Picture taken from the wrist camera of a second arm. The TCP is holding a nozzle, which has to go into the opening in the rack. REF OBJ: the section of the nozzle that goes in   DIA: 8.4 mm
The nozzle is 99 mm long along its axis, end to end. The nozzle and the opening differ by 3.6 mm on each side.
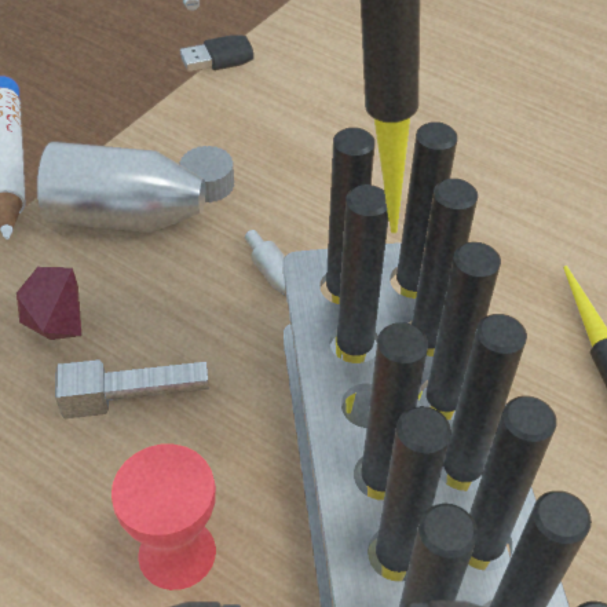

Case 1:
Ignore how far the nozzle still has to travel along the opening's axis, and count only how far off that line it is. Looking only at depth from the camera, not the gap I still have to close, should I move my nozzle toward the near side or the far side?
Toward the near side.
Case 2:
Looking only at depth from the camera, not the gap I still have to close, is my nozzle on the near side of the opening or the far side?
It's on the far side.
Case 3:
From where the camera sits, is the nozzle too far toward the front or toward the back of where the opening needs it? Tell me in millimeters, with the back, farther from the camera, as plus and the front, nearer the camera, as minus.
+11.3 mm
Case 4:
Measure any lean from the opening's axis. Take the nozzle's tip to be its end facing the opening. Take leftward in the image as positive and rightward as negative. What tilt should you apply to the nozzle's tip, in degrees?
6°
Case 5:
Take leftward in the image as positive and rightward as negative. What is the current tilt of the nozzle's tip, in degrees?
-6°
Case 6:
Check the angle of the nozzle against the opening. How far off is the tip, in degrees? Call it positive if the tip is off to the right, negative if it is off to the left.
+6°
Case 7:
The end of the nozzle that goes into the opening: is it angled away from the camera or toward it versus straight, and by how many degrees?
Away from the camera, 2°
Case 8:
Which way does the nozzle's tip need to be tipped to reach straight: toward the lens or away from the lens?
Toward the lens, by 2°.
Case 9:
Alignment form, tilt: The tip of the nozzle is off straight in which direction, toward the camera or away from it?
The tip is off straight by 2° away from the camera.
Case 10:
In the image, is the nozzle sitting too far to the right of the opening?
Yes
